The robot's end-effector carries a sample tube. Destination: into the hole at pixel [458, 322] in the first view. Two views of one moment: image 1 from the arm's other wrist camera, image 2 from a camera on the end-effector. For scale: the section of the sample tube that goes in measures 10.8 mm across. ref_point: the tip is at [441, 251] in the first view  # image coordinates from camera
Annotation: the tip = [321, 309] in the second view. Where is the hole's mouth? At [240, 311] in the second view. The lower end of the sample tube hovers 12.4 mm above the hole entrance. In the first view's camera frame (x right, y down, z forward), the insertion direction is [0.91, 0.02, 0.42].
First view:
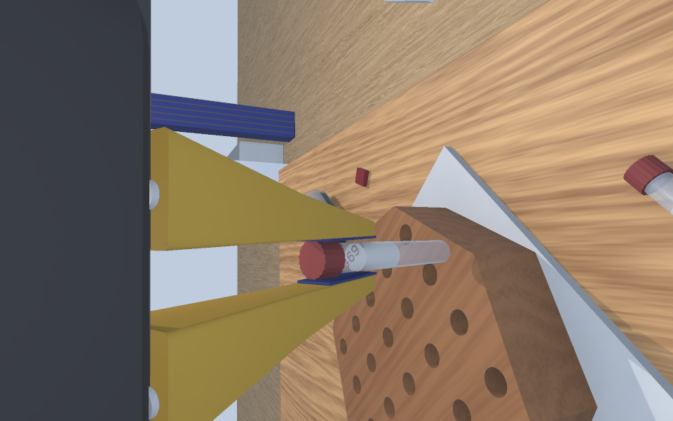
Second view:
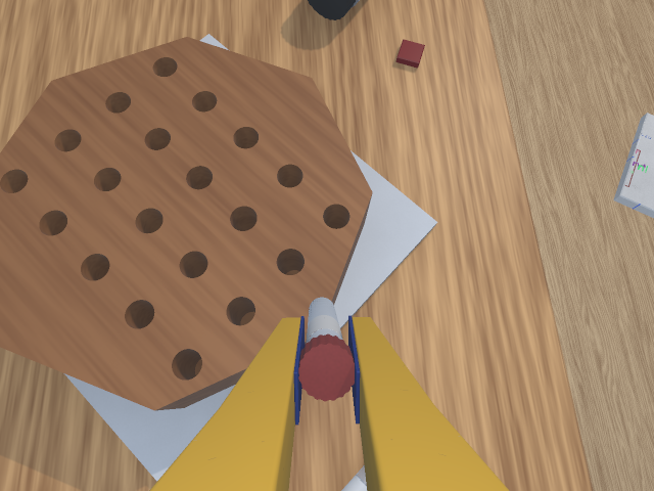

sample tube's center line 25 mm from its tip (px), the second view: [322, 321]

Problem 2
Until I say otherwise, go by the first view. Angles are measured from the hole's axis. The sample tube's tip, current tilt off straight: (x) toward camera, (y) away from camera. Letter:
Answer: y

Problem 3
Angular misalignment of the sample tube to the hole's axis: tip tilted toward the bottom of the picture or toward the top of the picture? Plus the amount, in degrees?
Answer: 3.2° up

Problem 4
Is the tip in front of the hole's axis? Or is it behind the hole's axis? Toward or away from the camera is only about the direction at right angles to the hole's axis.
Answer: in front
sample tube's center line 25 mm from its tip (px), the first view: [411, 253]
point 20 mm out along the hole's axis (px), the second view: [232, 302]
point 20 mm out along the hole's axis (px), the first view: [426, 326]
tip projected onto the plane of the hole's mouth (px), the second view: [321, 314]
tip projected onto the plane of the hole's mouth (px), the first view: [460, 250]

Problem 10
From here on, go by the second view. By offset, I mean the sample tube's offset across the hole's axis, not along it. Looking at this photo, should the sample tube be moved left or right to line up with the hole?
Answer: It should be moved left.

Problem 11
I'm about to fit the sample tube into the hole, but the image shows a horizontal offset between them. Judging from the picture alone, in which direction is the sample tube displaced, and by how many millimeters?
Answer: Right, 35.9 mm.

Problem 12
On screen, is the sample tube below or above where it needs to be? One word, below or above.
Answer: below

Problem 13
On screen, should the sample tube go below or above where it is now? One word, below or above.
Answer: above
